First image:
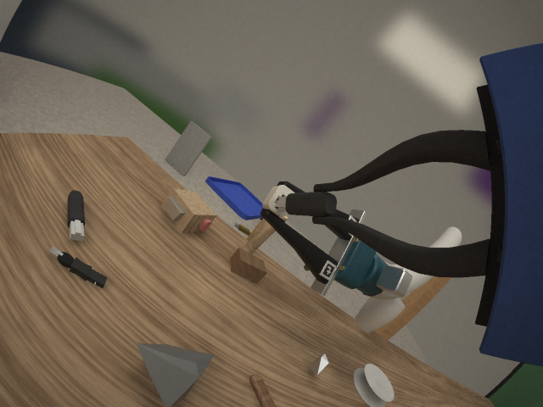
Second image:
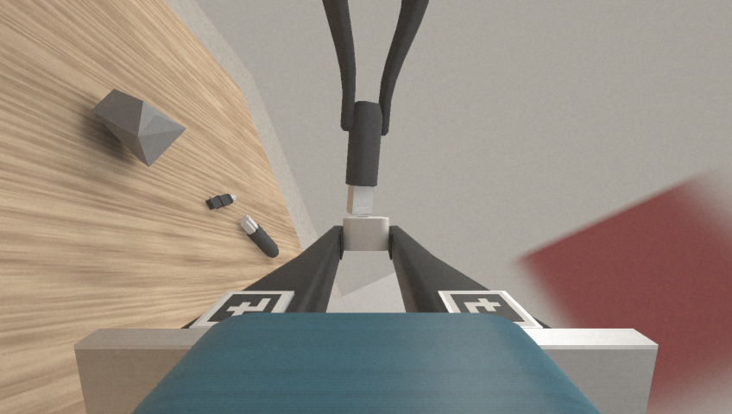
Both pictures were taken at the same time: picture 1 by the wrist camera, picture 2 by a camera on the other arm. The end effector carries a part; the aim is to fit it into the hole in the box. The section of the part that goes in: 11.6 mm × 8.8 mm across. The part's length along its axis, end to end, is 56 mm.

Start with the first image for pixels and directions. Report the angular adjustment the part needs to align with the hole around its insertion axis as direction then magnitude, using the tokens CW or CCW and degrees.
CW 30

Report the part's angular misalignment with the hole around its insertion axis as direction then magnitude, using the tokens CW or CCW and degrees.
CCW 30

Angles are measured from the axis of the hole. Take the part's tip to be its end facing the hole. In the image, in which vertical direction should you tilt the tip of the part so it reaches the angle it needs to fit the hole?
Down

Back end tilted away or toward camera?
away

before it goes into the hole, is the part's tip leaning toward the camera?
yes
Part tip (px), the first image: (281, 204)
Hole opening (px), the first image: (282, 203)
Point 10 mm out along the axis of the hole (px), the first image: (287, 202)
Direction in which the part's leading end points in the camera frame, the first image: [-0.51, 0.00, 0.86]
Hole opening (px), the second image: (362, 217)
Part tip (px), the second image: (359, 213)
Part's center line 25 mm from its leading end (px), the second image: (362, 165)
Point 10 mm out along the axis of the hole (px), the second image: (362, 198)
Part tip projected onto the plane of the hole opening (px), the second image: (359, 217)
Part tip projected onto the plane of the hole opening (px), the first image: (280, 204)
